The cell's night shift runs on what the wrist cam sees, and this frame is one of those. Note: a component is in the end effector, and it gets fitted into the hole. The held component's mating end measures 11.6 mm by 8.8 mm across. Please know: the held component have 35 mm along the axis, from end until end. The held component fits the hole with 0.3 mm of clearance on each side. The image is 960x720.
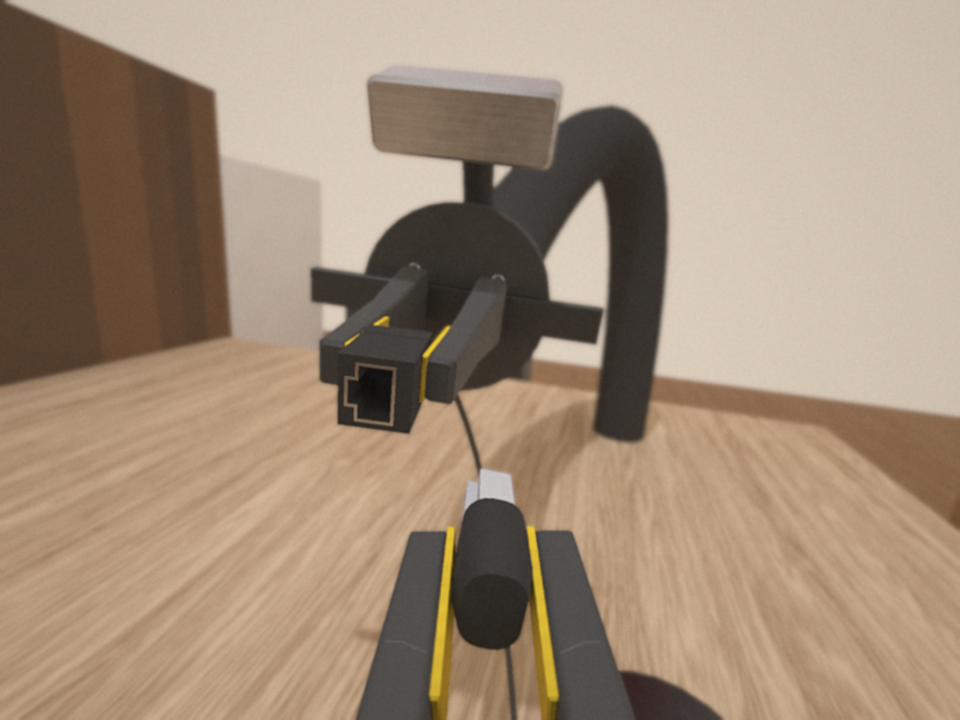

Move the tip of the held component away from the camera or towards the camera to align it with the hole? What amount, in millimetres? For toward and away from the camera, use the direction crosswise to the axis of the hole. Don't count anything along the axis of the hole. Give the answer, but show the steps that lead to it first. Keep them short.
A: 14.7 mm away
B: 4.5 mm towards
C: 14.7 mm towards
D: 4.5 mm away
Tip at [490, 495], hole at [374, 394]
Gap along the axis ≈ 1.9 mm
Pushed straight in, it lands at [490, 490]
Its miss has a component of 59.4 px away from the camera
Scale that way ≈ 4.04 px/mm
Offset = 59.4 / 4.04 = 14.7 mm
Final answer: C
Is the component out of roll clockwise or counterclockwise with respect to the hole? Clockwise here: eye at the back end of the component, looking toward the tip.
clockwise
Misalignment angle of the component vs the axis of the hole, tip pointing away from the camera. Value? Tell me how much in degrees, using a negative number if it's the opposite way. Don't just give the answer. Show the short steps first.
Tip at [490, 495]
30 mm back along its center line: [491, 589]
If it were straight, that would be at [484, 617]
The difference has a component of 26.1 px towards the camera
At about 5.08 px/mm, that's 26.1 / 5.08 = 5.1 mm
Its back end leans asin(5.1 / 30) = 10° that way, so its tip points away from the camera
Final answer: 10
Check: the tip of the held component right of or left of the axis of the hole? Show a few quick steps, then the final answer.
Tip at [490, 495], hole at [374, 394]
Gap along the axis ≈ 1.9 mm
Pushed straight in, it lands at [490, 490]
Its miss has a component of 138.0 px right
Scale that way ≈ 4.63 px/mm
Offset = 138.0 / 4.63 = 29.8 mm
Final answer: right
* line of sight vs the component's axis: 27°
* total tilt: 10°
